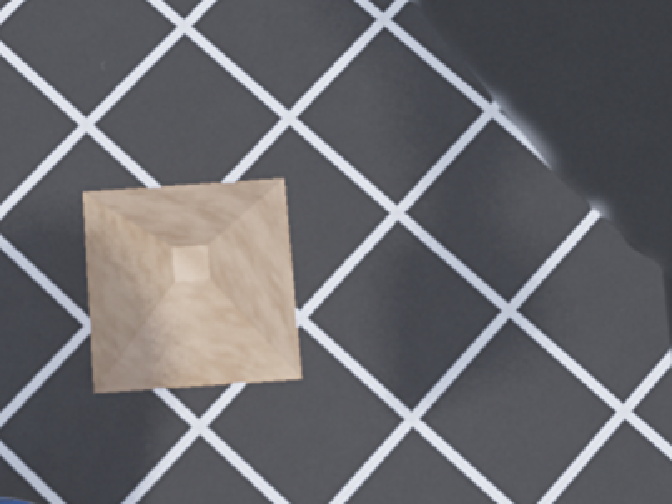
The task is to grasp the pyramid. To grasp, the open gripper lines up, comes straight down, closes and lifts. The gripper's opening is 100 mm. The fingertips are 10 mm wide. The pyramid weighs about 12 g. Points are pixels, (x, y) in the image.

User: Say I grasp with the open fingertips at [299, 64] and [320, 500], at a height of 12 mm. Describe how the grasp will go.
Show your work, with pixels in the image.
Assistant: Way in: clear.
Between the pads: nothing. They close 8 mm to the side of it.
Answer: The fingers miss it, and close on air.
